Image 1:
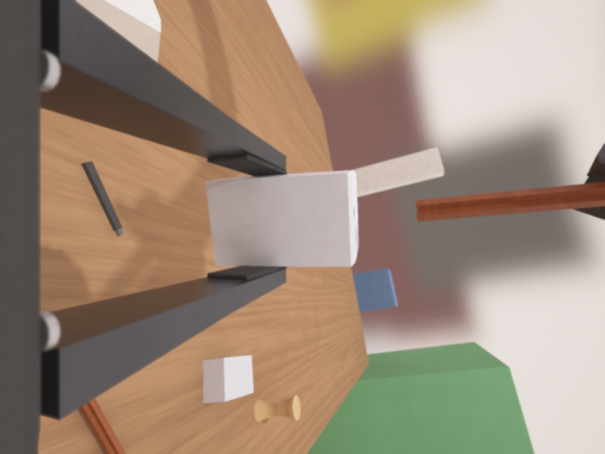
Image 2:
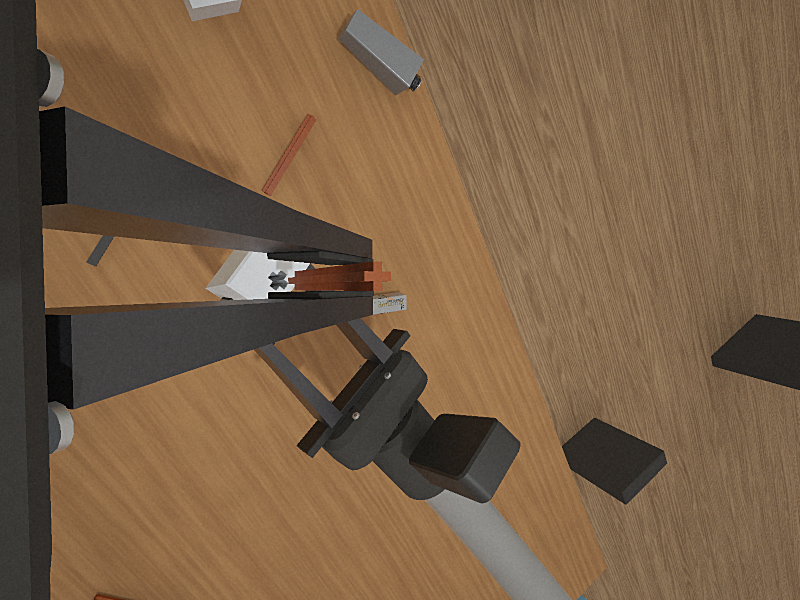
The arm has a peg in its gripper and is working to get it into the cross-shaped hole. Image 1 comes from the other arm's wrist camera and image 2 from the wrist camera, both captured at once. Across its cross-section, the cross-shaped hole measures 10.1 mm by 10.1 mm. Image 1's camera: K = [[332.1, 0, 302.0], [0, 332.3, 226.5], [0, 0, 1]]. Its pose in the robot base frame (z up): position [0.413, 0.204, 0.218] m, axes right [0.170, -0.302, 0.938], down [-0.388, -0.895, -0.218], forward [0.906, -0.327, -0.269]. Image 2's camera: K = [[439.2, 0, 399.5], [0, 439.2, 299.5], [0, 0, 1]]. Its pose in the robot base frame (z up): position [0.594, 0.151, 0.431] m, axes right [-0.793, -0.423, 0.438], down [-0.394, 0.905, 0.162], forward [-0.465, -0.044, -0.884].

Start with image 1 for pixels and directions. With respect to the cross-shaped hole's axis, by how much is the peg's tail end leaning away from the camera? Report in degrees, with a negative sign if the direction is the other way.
1
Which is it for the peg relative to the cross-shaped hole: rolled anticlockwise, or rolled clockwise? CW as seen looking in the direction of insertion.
Anticlockwise
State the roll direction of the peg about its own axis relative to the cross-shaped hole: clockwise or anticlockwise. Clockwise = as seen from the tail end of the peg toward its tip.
Anticlockwise
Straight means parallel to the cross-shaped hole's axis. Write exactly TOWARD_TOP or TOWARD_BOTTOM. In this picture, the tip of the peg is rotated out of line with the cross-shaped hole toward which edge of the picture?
TOWARD_BOTTOM
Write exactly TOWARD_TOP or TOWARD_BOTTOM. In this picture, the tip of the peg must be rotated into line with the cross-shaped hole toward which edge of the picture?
TOWARD_TOP
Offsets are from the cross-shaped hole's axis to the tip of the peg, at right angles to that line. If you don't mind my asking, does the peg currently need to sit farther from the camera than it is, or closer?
farther
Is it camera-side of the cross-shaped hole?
Yes.
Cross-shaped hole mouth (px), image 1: x=354, y=212
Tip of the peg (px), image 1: x=417, y=210
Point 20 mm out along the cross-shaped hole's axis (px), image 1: x=405, y=210
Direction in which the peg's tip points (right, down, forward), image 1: [-0.97, 0.08, 0.21]
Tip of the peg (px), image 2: x=297, y=280
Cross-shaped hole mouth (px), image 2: x=278, y=280
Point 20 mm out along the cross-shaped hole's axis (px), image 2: x=291, y=278
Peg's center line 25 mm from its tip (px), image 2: x=314, y=279
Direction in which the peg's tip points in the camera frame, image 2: [-0.49, -0.02, 0.87]
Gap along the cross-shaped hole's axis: 24 mm
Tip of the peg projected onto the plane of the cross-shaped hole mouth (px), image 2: x=281, y=283
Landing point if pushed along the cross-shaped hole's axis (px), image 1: x=354, y=212
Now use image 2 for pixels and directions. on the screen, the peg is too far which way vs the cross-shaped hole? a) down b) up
a
